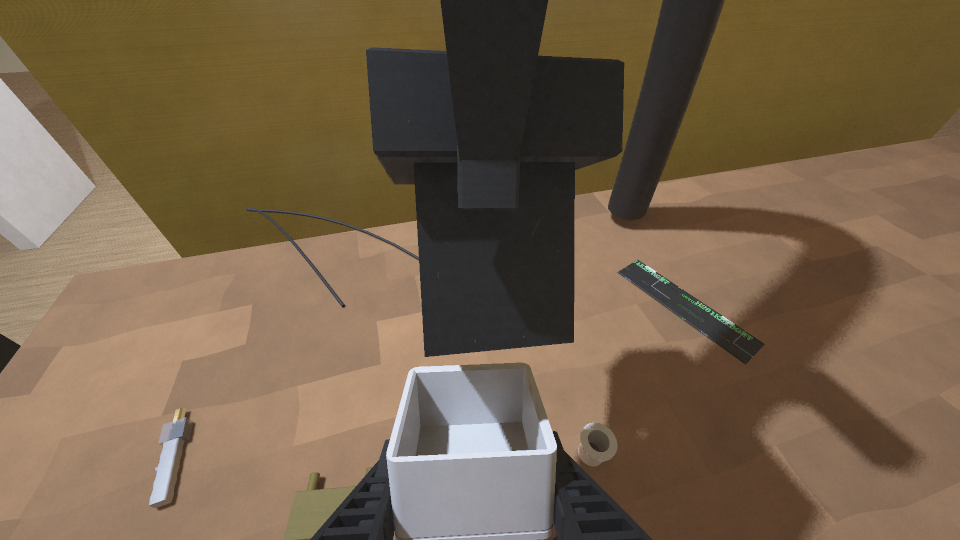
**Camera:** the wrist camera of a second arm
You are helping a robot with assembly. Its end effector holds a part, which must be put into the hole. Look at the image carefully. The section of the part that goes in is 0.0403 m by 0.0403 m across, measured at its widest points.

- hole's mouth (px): (470, 402)
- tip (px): (487, 327)
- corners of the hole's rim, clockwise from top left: (416, 370), (522, 366), (547, 446), (396, 454)
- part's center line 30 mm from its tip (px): (484, 232)
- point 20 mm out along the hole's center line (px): (469, 349)
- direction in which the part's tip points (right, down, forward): [0.03, 0.99, 0.14]
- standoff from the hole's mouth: 27.6 mm
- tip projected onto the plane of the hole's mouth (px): (488, 401)

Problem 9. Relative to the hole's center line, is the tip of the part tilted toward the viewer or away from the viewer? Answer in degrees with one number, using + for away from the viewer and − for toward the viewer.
-8

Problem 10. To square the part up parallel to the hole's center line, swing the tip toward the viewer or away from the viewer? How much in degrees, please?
away, 8 degrees

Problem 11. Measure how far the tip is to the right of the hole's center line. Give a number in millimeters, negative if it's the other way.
5.9

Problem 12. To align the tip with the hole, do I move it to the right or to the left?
left

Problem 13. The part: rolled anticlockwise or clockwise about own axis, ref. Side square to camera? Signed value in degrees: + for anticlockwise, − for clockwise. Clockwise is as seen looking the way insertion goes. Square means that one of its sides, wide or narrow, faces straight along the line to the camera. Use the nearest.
11

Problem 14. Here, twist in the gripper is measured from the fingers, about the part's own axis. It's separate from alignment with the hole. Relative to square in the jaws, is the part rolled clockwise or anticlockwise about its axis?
anticlockwise

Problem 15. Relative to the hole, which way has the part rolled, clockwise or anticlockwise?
anticlockwise
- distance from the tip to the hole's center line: 5.9 mm
